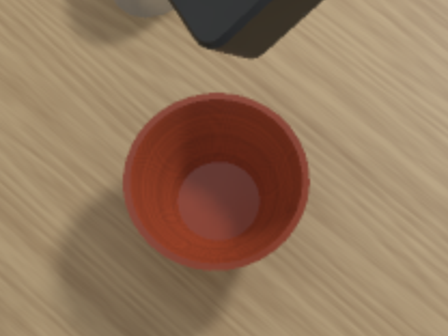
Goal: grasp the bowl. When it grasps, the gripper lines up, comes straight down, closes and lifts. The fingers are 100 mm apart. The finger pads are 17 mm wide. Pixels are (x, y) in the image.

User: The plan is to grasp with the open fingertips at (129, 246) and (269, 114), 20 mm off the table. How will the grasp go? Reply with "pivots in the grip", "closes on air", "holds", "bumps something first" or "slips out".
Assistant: holds
